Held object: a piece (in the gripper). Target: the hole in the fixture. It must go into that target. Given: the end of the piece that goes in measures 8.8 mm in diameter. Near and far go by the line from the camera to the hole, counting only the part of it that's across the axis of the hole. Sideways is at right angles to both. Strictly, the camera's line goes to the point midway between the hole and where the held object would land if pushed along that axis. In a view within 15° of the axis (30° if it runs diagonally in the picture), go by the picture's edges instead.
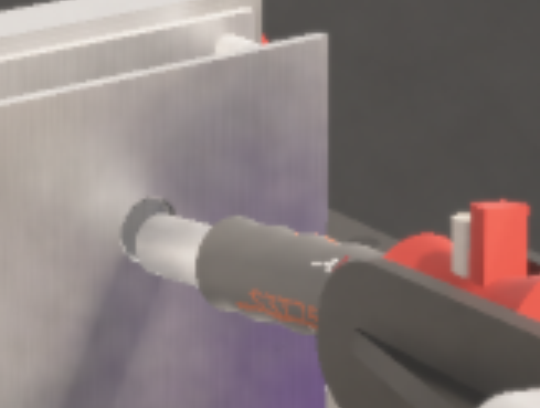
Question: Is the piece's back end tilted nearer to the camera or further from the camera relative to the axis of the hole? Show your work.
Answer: If it were straight, the piece would be seen about 41° from end-on
It's seen about 37° from end-on
Its back end leans 41 - 37 = 4° nearer to the camera, so its tip points further from the camera
Answer: Nearer
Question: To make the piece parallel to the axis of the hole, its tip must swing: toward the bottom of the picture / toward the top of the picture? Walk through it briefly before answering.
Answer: Tip at (158, 243)
30 mm back along its center line: (290, 278)
If it were straight, that would be at (289, 313)
The difference has a component of 31.1 px toward the top of the picture
At about 7.53 px/mm, that's 31.1 / 7.53 = 4.1 mm
Its back end leans asin(4.1 / 30) = 8° that way, so its tip points toward the bottom of the picture
Answer: Up
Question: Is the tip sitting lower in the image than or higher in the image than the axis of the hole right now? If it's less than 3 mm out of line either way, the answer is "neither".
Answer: neither
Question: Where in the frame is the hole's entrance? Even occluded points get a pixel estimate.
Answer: (148, 229)
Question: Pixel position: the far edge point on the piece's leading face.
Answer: (179, 254)
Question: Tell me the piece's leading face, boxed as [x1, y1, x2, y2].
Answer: [135, 215, 181, 272]
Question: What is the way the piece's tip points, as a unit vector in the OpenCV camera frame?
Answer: [-0.48, -0.02, 0.87]
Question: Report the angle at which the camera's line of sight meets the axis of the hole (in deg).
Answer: 40
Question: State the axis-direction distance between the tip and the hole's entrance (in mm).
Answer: 1.6
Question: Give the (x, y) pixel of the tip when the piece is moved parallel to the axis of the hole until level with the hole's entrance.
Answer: (152, 240)
